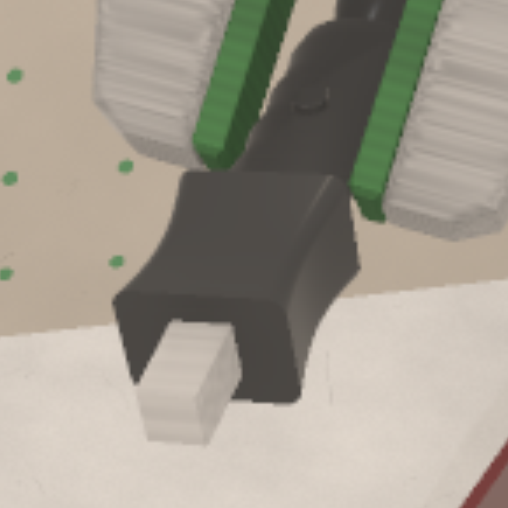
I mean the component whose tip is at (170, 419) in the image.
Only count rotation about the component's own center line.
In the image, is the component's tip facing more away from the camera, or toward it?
Toward
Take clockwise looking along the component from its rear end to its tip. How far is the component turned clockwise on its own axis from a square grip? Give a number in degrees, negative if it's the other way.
+16
